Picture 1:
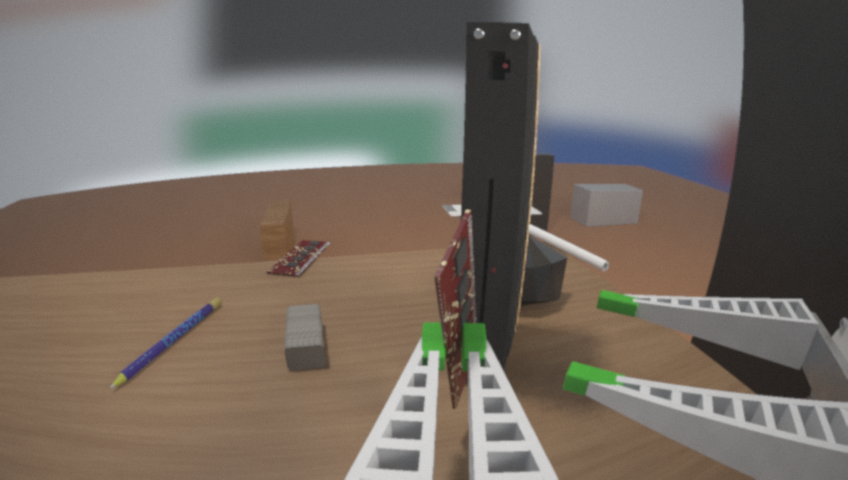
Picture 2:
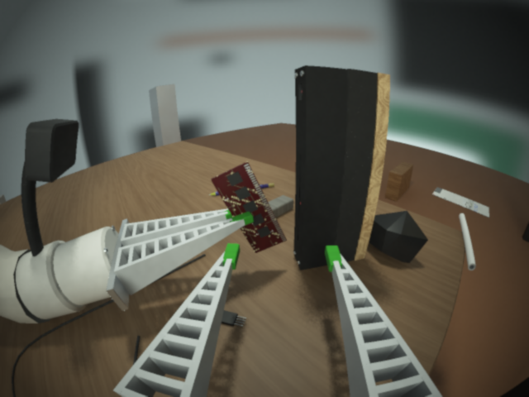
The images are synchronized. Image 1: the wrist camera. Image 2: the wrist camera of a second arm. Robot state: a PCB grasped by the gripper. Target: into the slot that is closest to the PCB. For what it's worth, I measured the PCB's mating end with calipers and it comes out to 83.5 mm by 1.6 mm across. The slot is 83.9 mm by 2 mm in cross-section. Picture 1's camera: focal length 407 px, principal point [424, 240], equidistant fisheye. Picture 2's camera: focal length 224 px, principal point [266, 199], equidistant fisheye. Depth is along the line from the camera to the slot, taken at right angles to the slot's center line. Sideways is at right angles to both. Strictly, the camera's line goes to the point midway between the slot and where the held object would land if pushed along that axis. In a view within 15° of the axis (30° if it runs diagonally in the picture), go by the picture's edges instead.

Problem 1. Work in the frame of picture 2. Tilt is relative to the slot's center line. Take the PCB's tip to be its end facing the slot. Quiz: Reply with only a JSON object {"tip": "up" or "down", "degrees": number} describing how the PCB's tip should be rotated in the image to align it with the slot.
{"tip": "down", "degrees": 18}
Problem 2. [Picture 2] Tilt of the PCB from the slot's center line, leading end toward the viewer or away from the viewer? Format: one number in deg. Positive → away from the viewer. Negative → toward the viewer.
-13
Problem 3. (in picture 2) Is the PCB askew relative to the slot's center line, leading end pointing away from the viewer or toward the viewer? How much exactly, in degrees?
13° toward
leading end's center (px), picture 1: [473, 293]
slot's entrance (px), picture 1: [485, 268]
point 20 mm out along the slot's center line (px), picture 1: [476, 287]
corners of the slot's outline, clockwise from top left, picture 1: [489, 182], [493, 182], [481, 342], [477, 341]
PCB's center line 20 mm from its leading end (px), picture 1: [458, 331]
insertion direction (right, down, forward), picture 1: [0.32, -0.32, 0.89]
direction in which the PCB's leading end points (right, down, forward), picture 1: [0.36, -0.63, 0.69]
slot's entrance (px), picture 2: [299, 201]
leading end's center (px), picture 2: [269, 204]
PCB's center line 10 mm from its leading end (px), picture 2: [258, 209]
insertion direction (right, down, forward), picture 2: [0.99, -0.10, 0.13]
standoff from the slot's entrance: 26.2 mm
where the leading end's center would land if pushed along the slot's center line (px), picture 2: [299, 201]
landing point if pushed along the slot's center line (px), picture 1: [485, 268]
